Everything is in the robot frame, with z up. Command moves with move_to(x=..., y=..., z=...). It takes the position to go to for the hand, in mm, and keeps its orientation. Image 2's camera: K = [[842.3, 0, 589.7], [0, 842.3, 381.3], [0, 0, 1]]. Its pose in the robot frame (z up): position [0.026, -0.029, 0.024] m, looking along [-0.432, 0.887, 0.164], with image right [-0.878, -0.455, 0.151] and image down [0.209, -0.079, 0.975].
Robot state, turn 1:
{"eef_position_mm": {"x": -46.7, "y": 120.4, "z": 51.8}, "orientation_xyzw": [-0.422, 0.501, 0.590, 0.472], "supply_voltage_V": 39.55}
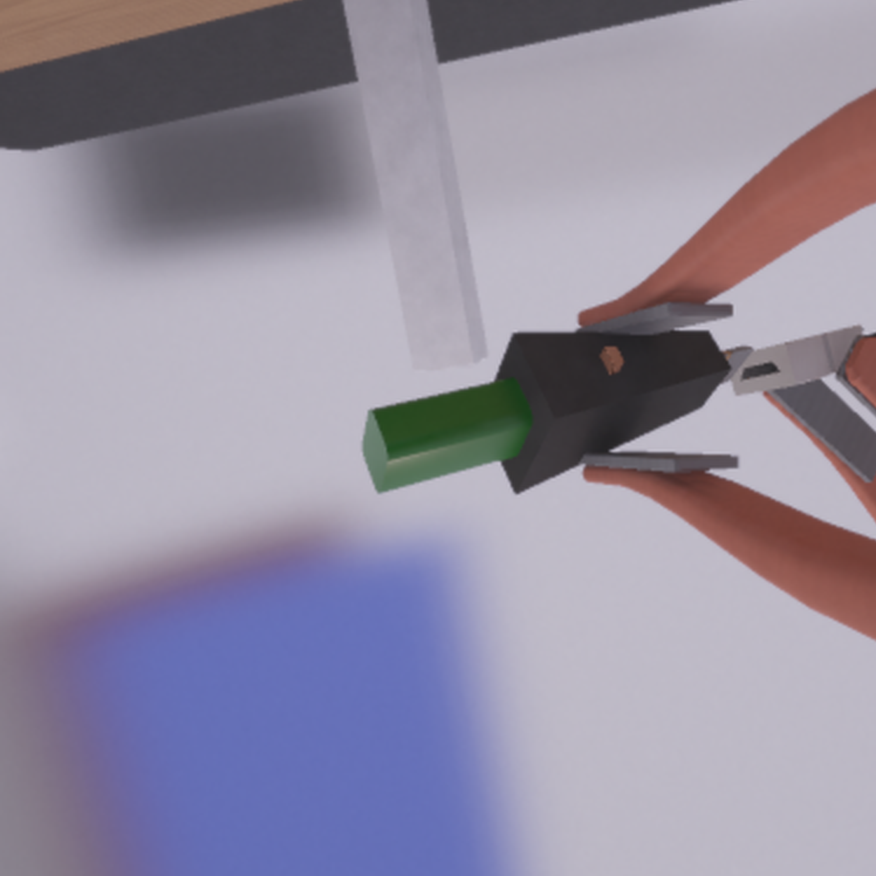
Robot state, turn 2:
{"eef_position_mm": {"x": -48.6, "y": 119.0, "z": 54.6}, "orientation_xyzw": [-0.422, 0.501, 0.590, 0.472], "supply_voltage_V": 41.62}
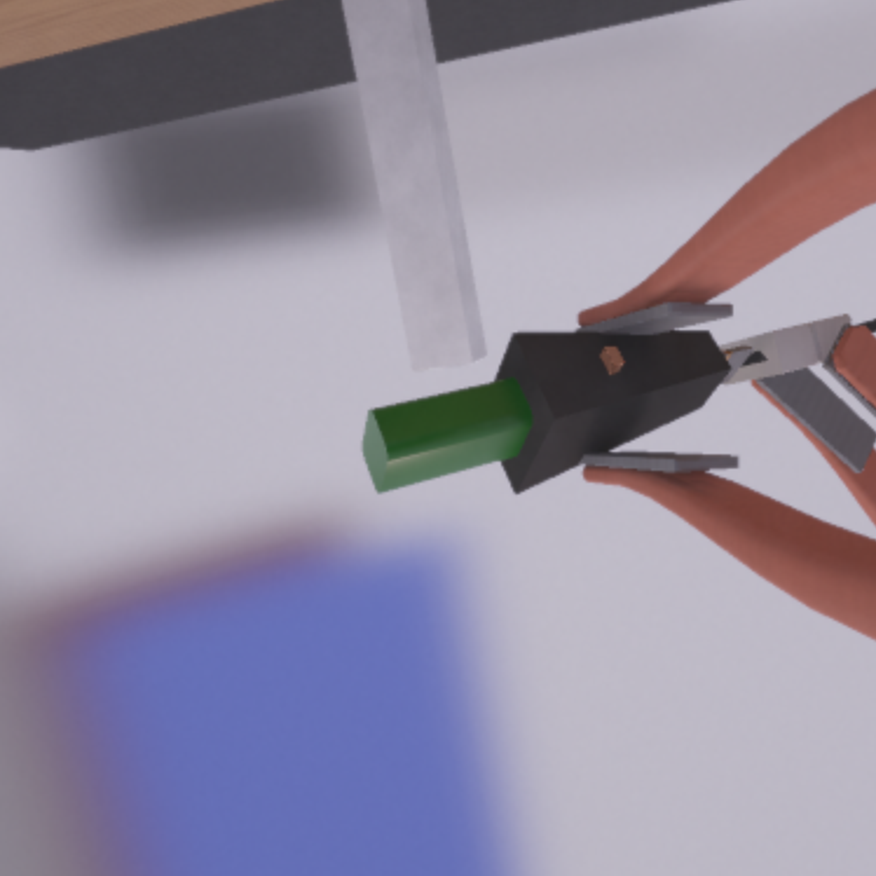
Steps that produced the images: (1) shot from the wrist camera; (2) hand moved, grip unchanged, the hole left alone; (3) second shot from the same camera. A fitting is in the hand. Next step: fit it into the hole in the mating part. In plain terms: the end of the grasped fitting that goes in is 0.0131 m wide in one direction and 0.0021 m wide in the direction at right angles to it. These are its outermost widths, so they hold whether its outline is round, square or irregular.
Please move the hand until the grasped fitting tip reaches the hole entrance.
move_to(x=-53.2, y=122.6, z=55.4)
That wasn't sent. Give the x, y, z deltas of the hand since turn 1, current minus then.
{"x": -1.9, "y": -1.4, "z": 2.8}
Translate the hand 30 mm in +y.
move_to(x=-48.6, y=149.0, z=54.6)
